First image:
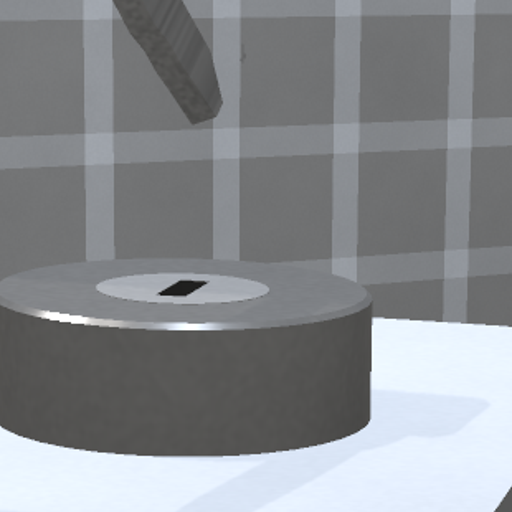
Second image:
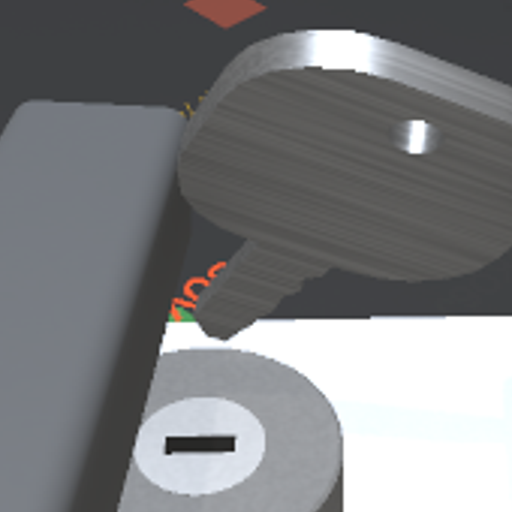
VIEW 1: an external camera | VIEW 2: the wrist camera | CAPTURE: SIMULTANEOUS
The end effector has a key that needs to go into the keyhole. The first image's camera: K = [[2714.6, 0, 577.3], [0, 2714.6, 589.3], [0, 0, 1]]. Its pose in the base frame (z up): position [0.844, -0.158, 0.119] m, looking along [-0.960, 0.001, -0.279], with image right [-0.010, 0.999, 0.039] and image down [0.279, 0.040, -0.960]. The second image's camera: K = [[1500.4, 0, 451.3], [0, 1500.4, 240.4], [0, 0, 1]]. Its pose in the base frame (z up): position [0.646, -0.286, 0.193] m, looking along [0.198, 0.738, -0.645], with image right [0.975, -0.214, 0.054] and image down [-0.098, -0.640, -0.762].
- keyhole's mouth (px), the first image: (183, 288)
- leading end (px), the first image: (207, 114)
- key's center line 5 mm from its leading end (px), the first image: (173, 54)
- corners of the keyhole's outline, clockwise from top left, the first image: (154, 295), (181, 280), (210, 282), (185, 297)
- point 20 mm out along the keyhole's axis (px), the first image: (182, 8)
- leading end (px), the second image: (217, 329)
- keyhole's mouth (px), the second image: (200, 444)
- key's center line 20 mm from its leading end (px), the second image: (301, 241)
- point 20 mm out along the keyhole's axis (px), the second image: (187, 290)
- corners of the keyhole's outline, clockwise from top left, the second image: (165, 437), (235, 435), (235, 452), (164, 454)
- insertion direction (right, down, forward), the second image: [-0.05, 0.76, 0.65]
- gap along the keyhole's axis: 13.0 mm
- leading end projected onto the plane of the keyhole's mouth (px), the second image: (223, 425)
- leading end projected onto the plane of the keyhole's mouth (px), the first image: (207, 295)
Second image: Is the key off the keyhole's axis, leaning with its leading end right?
no
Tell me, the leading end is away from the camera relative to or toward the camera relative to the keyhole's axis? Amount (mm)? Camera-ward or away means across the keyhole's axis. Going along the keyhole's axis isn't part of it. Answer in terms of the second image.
away, 2.2 mm
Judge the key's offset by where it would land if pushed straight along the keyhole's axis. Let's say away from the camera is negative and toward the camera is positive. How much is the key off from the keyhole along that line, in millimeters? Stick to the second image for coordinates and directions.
-2.2 mm
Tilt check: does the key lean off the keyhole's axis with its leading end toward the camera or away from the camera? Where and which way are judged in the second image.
away
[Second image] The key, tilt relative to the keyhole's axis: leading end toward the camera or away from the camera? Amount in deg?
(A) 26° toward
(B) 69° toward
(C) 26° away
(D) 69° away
C
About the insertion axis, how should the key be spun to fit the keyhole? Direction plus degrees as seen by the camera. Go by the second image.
CCW 4°
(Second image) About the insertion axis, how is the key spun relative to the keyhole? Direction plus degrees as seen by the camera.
CW 4°
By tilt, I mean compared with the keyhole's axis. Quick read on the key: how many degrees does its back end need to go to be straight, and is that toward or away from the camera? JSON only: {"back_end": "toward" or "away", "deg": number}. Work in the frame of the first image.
{"back_end": "away", "deg": 18}
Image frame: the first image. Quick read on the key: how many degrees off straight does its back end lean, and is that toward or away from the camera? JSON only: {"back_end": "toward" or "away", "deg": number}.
{"back_end": "toward", "deg": 18}
